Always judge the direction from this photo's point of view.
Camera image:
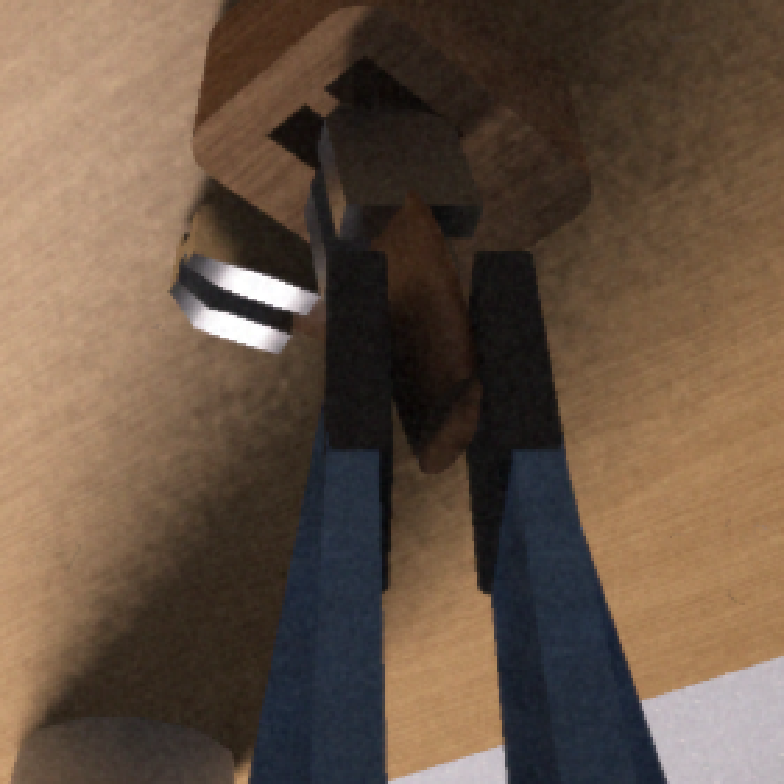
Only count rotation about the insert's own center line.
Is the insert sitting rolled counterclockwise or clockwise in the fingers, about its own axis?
Clockwise

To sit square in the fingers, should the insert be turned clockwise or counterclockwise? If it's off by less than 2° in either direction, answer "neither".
Counterclockwise
